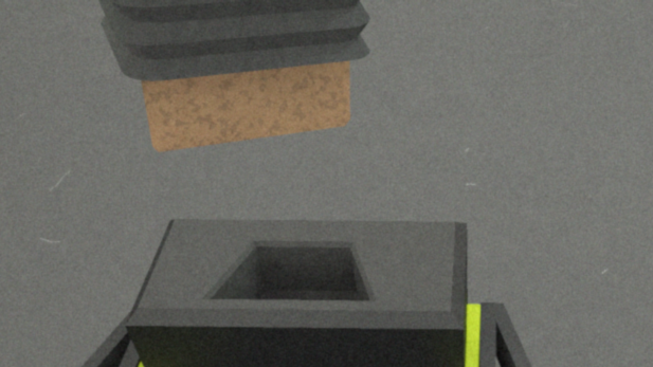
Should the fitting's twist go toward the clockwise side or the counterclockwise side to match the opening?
clockwise

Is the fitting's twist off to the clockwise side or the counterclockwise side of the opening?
counterclockwise

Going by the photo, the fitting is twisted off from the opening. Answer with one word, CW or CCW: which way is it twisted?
CCW

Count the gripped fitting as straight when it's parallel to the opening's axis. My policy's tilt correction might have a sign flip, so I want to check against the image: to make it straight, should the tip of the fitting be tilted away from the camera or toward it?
The tip should be tilted away from the camera.

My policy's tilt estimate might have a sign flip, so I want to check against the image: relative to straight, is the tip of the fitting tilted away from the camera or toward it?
The tip is tilted toward the camera.

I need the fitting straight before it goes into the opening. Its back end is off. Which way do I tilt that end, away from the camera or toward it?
Toward the camera.

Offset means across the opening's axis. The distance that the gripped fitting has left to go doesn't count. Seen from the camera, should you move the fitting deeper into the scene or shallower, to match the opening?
Deeper

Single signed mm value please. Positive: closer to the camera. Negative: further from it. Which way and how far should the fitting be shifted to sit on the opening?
-4.5

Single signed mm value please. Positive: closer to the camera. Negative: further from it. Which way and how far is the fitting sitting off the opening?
4.5

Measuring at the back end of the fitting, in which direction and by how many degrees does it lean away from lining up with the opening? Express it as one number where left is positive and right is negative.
-7°

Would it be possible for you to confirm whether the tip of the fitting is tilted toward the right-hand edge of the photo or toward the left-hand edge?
It is tilted toward the left-hand edge.

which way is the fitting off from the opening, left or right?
left
